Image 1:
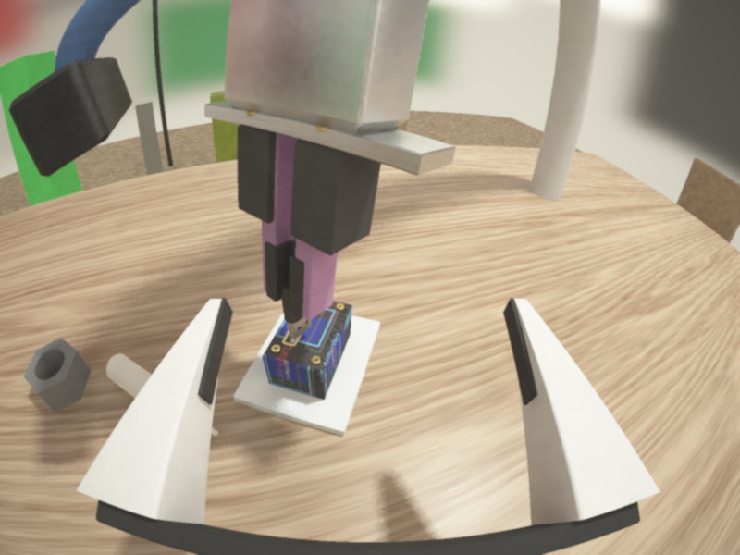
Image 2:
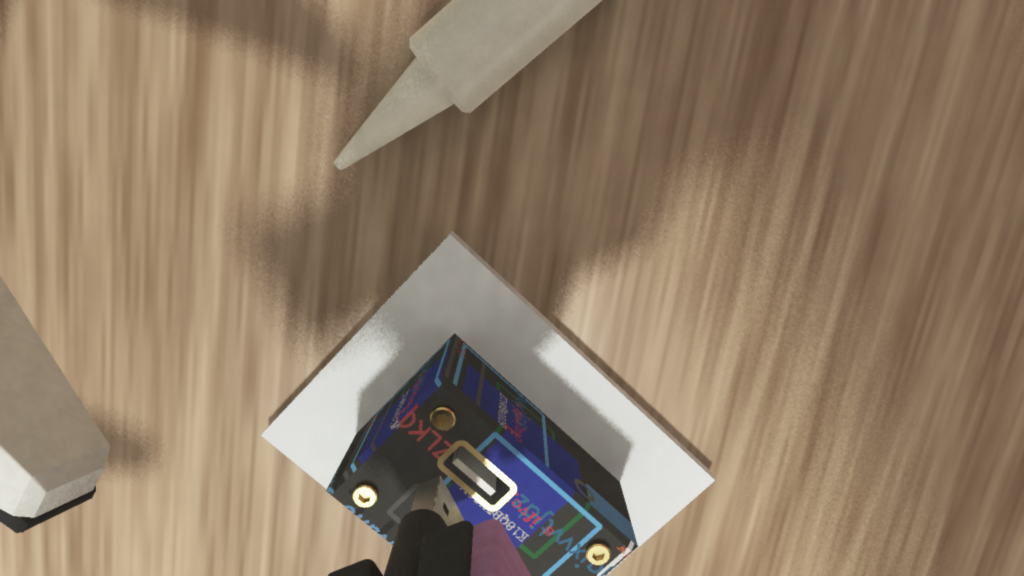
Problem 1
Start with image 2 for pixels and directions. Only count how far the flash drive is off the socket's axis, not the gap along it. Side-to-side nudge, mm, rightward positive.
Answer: 5 mm
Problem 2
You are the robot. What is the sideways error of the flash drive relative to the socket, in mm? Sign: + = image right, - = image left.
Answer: -5 mm
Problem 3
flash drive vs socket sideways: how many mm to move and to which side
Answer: 5 mm, right
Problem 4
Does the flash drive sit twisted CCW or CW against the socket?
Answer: It sits twisted 22° CW.
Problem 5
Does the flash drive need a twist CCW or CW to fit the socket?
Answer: It needs a 22° twist CCW.
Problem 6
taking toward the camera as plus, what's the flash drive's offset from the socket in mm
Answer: -3 mm
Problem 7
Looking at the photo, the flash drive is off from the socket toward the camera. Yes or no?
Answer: No
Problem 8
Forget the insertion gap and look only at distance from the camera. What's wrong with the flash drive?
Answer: Too far from the camera.
